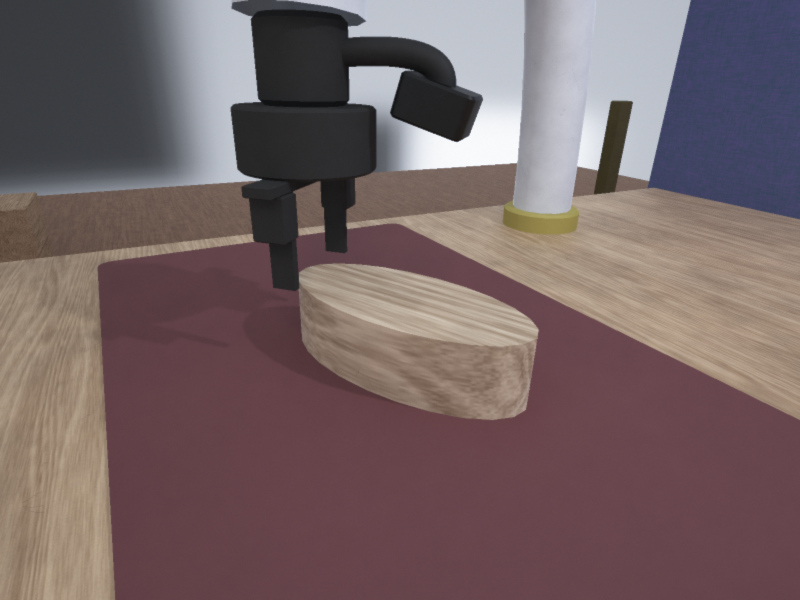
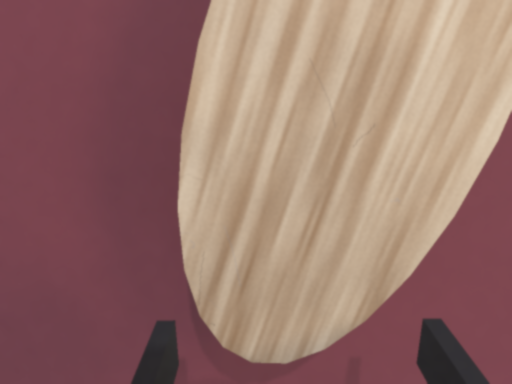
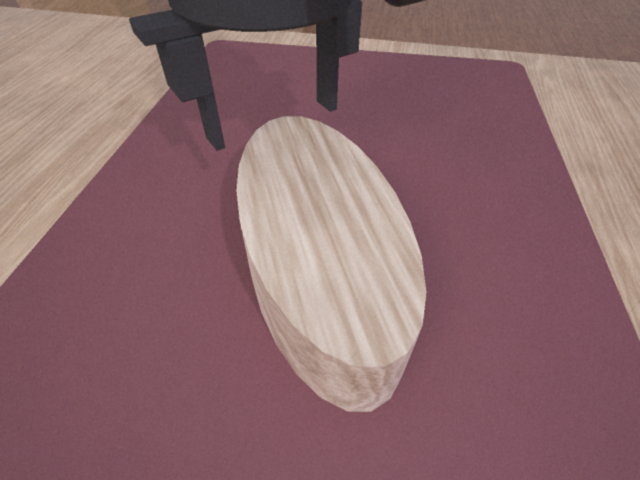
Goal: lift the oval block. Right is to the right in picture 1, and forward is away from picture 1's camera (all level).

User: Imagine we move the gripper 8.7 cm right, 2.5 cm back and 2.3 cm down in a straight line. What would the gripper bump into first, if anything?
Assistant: The oval block
